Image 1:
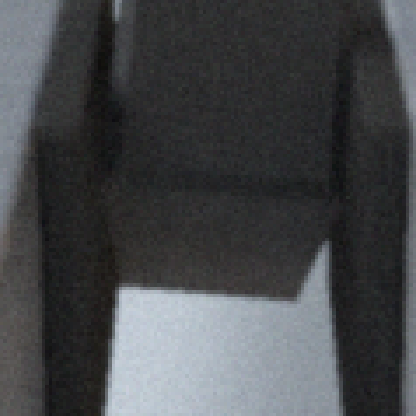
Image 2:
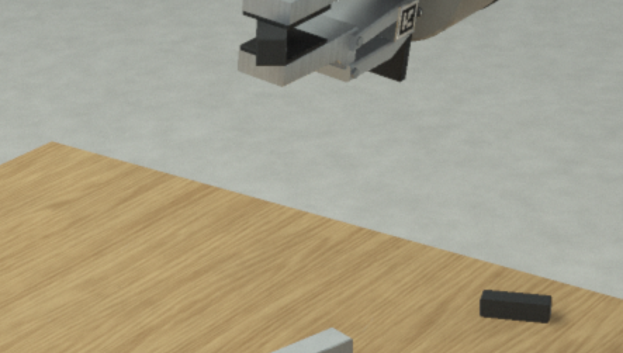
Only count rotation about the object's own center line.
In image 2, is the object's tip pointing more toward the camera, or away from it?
toward
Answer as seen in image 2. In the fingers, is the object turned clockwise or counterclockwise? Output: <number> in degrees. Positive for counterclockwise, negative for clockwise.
4
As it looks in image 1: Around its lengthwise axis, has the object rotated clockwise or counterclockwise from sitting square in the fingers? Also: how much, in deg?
4 degrees clockwise
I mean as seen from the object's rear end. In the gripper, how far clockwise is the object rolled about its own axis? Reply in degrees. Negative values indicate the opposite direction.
4
